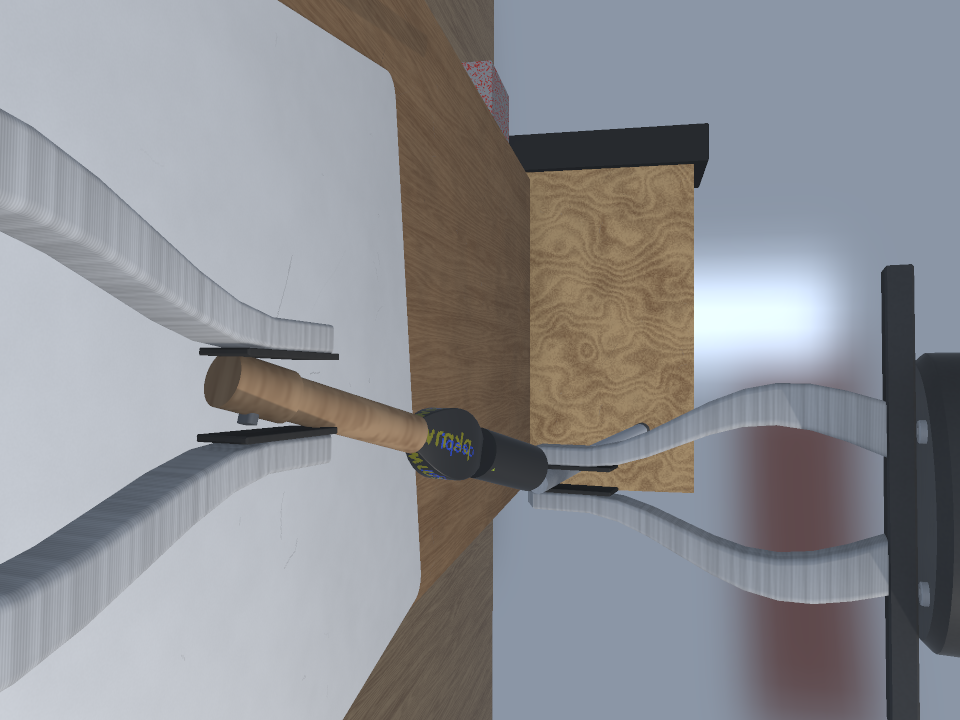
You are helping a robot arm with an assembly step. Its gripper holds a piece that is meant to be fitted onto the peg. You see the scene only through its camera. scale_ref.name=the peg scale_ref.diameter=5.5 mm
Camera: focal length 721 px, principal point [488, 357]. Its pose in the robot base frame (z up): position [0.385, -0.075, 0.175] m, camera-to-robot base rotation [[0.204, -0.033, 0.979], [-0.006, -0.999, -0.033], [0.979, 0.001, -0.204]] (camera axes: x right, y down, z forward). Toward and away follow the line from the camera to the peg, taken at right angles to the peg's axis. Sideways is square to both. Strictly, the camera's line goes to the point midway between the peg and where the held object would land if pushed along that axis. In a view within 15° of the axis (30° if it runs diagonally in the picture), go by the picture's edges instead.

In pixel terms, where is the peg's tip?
[537, 483]
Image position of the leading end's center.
[528, 467]
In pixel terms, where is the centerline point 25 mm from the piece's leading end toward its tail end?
[469, 450]
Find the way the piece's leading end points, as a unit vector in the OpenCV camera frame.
[0.57, 0.27, 0.77]
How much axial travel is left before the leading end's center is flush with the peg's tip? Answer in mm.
11.8 mm
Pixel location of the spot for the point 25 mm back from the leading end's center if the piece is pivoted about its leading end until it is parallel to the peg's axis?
[493, 482]
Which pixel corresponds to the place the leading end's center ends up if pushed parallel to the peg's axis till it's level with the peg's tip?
[542, 461]
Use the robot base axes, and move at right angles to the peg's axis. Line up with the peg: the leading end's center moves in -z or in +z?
-z
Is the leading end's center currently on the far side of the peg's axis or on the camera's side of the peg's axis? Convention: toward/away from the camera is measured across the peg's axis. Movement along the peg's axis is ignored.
Camera's side
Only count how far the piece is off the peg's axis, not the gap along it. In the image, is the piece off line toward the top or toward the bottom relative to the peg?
Toward the top
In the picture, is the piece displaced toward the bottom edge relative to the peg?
No
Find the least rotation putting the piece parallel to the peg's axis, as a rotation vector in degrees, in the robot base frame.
[-2, 15, 15]
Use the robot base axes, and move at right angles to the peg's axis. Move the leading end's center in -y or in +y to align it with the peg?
-y
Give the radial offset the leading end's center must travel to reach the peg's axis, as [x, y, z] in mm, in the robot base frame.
[0.0, -5.8, -1.3]
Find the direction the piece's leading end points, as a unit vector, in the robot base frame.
[0.86, -0.30, 0.41]
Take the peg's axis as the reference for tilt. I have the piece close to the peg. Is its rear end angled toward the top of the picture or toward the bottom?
Top
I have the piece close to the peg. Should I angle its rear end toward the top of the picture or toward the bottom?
Bottom
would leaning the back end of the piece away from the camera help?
no
